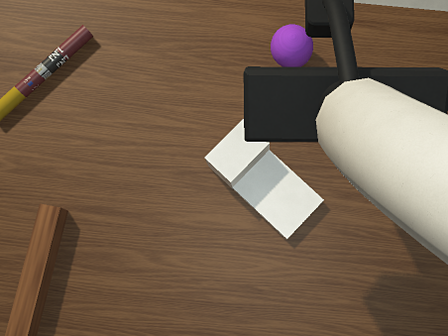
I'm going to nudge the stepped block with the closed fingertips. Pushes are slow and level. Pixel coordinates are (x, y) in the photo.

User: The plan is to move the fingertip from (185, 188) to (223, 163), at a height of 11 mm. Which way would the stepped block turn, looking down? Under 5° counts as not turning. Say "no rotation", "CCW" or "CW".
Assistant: CW

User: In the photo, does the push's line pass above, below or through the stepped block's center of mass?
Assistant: Above it

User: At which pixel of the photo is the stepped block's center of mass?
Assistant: (252, 169)
